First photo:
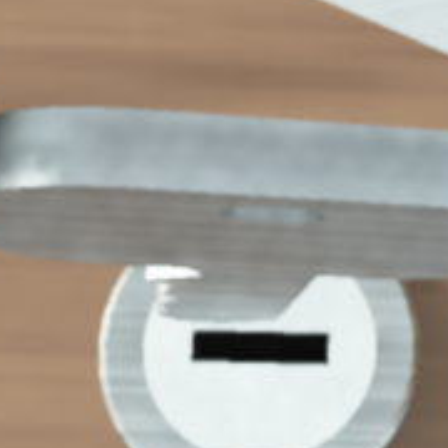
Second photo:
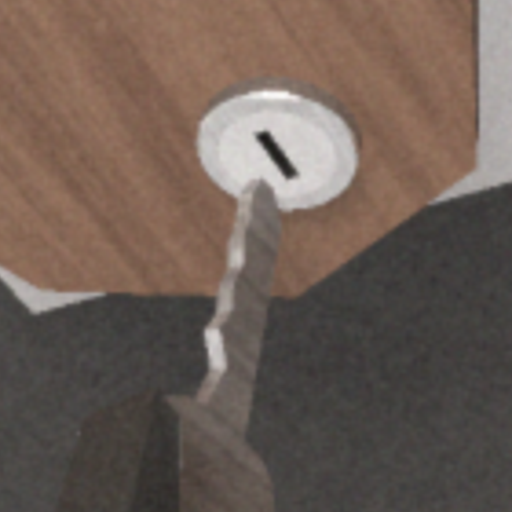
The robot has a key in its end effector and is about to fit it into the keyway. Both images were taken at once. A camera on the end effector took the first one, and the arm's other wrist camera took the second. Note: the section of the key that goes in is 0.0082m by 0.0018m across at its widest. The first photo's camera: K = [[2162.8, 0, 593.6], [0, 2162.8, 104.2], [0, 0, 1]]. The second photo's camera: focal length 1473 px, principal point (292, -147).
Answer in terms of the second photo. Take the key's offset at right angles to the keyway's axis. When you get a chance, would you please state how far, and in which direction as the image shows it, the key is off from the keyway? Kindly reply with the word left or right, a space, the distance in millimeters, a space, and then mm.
left 1.2 mm
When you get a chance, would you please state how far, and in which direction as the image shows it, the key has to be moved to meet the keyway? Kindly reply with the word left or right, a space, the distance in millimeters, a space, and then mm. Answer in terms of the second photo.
right 1.2 mm
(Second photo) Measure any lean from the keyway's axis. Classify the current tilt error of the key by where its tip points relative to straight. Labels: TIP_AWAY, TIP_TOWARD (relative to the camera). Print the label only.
TIP_TOWARD
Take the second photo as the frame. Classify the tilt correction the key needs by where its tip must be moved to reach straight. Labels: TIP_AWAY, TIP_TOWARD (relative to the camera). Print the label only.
TIP_AWAY
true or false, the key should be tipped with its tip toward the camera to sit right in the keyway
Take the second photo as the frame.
false
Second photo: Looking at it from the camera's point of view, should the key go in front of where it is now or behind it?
behind
